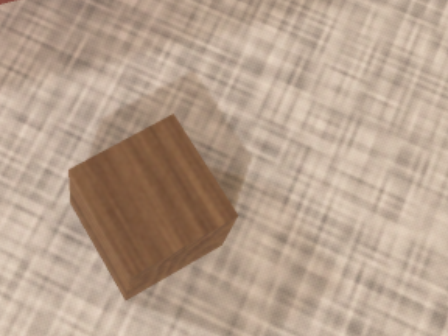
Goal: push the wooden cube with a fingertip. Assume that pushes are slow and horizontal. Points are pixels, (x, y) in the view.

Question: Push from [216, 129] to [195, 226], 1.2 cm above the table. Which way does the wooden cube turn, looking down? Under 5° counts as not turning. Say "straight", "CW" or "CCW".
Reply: CW

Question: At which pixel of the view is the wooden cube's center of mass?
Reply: [149, 209]
